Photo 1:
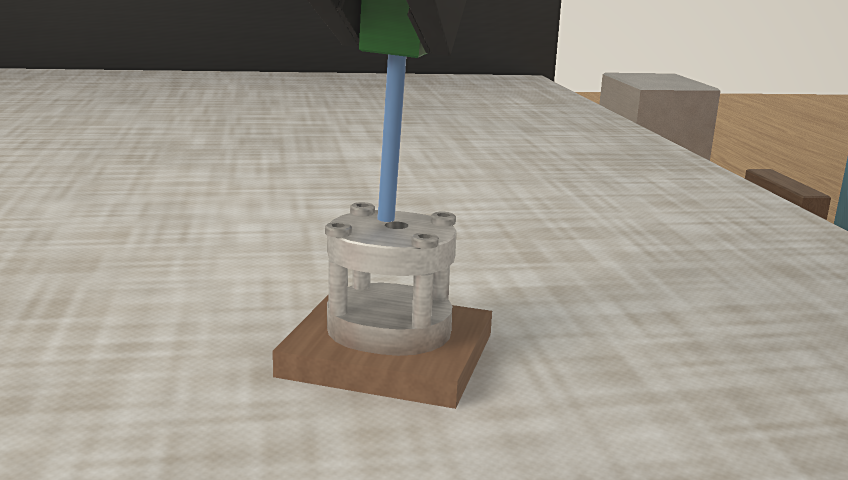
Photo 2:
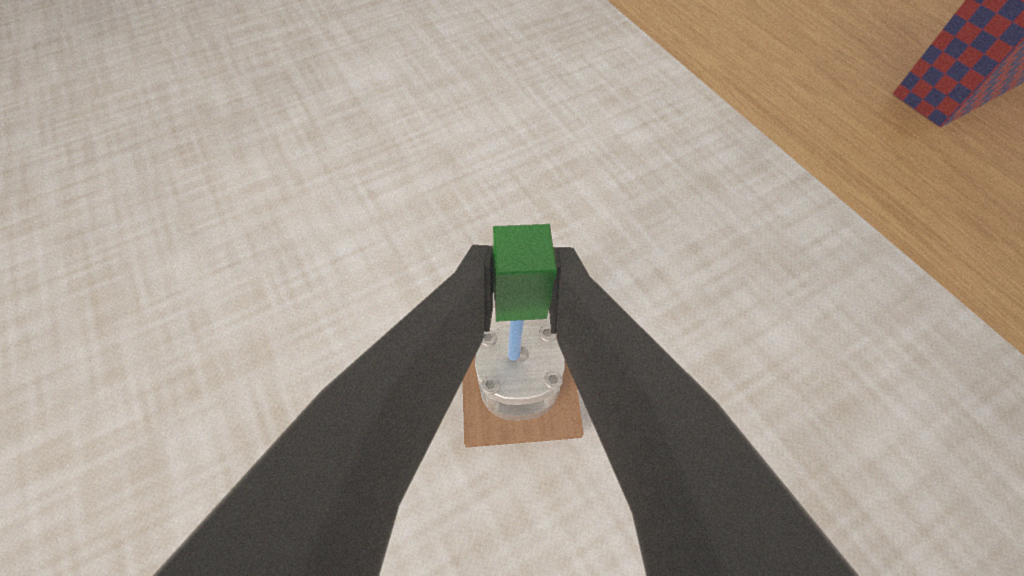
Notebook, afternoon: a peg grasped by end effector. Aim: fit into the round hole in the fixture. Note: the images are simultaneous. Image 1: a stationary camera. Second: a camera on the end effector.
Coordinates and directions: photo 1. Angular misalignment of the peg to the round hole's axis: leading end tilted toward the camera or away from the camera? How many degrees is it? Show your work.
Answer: If it were straight, the peg would be seen about 72° from end-on
It's seen about 71° from end-on
Its top leans 72 - 71 = 1° toward the camera, so its leading end points away from the camera
Answer: 1° away
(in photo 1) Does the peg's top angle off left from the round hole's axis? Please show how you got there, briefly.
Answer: Leading end at [386, 219]
50 mm back along its center line: [399, 23]
If it were straight, that would be at [391, 22]
The difference has a component of 8.4 px right
At about 4.14 px/mm, that's 8.4 / 4.14 = 2.0 mm
Its top leans asin(2.0 / 50) = 2° that way, so its leading end points left
Answer: no
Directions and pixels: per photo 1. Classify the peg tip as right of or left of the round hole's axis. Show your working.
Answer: Leading end at [386, 219], round hole at [396, 225]
Gap along the axis ≈ 1.6 mm
Pushed straight in, it lands at [385, 224]
Its miss has a component of 10.7 px left
Scale that way ≈ 3.82 px/mm
Offset = 10.7 / 3.82 = 2.8 mm
Answer: left
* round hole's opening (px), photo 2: [520, 354]
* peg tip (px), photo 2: [513, 354]
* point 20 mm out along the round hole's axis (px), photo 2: [521, 331]
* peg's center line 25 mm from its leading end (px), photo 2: [516, 325]
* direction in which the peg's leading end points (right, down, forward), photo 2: [-0.04, 0.50, 0.87]
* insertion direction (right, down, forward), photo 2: [0.00, 0.50, 0.87]
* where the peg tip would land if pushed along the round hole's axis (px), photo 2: [513, 356]
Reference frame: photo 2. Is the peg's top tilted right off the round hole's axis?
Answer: yes
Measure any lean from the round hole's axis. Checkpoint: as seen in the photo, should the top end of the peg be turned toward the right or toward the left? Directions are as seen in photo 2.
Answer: left
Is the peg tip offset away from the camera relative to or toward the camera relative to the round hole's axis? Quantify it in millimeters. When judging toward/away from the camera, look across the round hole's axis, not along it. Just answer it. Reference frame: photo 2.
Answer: 0.9 mm toward
